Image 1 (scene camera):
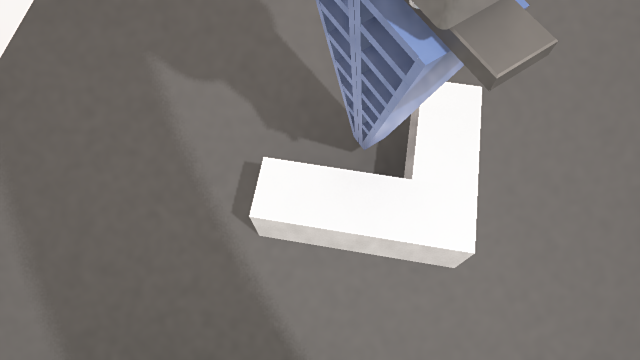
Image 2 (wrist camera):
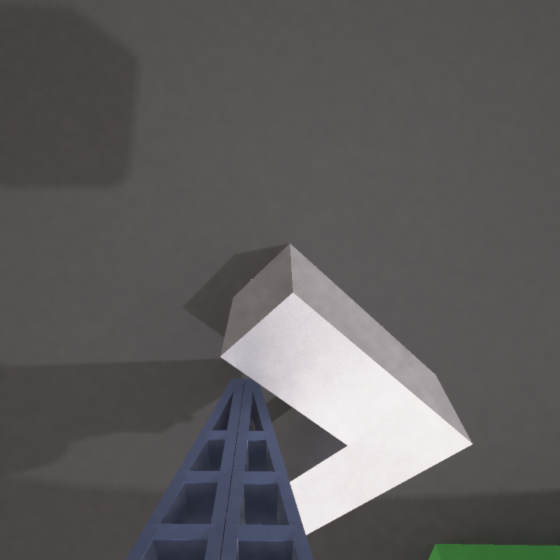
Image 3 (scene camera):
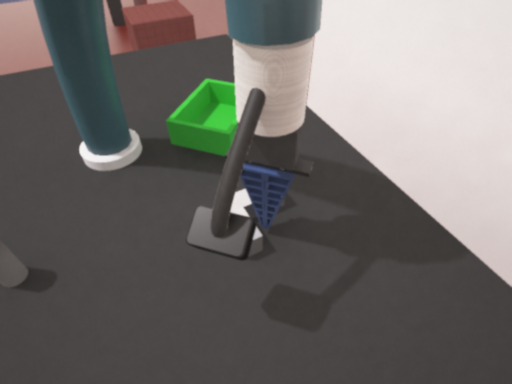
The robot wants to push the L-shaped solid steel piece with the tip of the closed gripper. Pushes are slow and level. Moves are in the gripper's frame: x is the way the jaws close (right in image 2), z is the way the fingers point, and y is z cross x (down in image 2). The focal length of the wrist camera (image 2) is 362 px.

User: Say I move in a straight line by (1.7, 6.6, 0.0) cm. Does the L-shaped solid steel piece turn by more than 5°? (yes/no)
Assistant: yes

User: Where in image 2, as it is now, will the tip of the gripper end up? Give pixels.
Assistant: (288, 504)

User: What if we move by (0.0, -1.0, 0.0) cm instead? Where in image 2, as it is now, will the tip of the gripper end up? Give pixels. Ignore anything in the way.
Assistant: (244, 368)

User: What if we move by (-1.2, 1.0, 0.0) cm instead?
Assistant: (213, 412)

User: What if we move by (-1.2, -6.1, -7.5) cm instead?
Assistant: (2, 527)

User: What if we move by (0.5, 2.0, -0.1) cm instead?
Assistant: (259, 433)

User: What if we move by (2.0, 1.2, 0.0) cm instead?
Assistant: (302, 416)
